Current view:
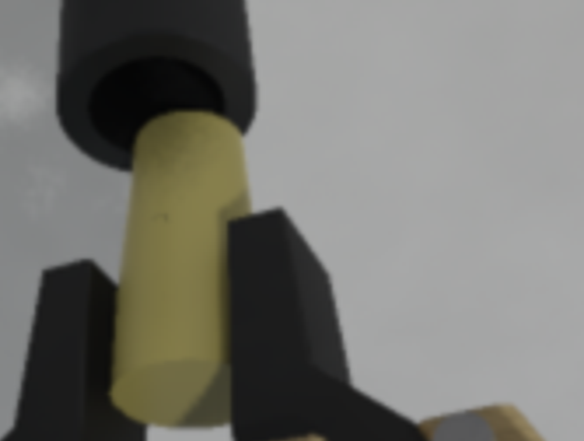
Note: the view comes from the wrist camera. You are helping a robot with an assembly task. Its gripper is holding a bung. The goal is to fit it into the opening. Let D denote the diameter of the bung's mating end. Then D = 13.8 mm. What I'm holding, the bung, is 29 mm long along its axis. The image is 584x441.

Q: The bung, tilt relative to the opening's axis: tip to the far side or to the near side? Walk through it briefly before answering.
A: Tip at (189, 146)
20 mm back along its center line: (189, 308)
If it were straight, that would be at (198, 295)
The difference has a component of 13.9 px to the far side
At about 6.31 px/mm, that's 13.9 / 6.31 = 2.2 mm
Its back end leans asin(2.2 / 20) = 6° that way, so its tip points to the near side
=> near side
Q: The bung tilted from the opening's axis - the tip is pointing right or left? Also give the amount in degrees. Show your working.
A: Tip at (189, 146)
20 mm back along its center line: (189, 308)
If it were straight, that would be at (198, 295)
The difference has a component of 9.7 px left
At about 10.42 px/mm, that's 9.7 / 10.42 = 0.9 mm
Its back end leans asin(0.9 / 20) = 3° that way, so its tip points right
=> right, 3 degrees
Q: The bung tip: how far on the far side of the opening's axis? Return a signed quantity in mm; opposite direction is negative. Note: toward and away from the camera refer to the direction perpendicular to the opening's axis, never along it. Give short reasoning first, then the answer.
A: Tip at (189, 146), opening at (156, 108)
Gap along the axis ≈ 1.7 mm
Pushed straight in, it lands at (189, 134)
Its miss has a component of 27.9 px to the far side
Scale that way ≈ 6.78 px/mm
Offset = 27.9 / 6.78 = 4.1 mm
=> 4.1
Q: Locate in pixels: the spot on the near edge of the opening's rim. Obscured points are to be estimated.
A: (153, 56)
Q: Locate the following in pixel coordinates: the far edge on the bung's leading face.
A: (191, 178)
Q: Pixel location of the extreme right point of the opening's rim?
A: (225, 105)
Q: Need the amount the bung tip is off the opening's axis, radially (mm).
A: 5.3 mm
